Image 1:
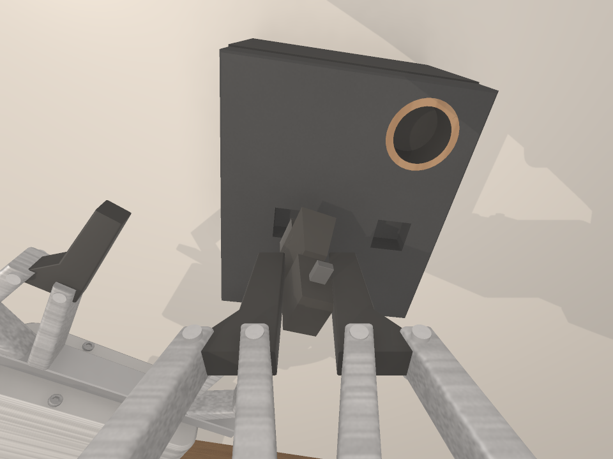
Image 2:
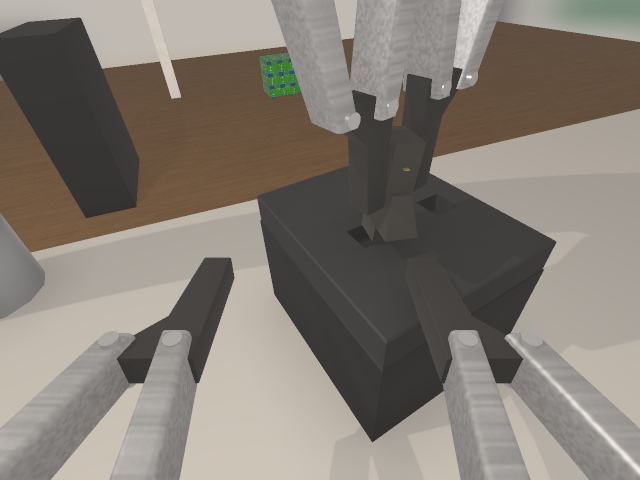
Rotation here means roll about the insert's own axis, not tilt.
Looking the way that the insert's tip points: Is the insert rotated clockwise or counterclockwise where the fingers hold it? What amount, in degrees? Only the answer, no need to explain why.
clockwise, 23.2°
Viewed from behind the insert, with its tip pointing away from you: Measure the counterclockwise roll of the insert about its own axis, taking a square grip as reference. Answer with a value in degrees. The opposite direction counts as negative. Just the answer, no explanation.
-23.2
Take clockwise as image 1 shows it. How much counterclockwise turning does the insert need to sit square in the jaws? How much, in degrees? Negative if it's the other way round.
23.2
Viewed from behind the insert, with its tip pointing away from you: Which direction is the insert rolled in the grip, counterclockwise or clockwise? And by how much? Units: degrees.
clockwise, 23.2°
